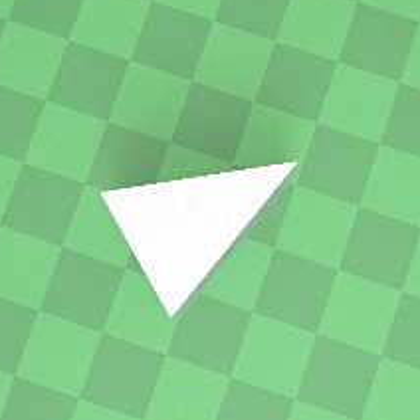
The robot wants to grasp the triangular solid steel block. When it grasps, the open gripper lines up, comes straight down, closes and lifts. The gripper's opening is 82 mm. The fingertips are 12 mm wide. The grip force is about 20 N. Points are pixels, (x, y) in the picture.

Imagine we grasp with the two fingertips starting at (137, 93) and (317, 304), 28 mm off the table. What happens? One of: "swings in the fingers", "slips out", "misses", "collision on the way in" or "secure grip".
secure grip
